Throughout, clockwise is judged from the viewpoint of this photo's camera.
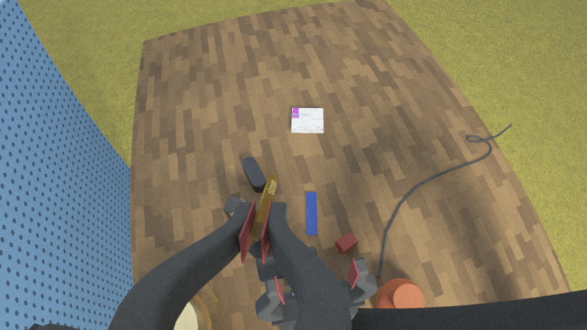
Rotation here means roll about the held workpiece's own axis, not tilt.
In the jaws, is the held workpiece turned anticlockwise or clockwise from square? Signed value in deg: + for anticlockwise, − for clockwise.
-28.0
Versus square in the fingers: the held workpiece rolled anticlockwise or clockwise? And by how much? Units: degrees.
clockwise, 28.0°
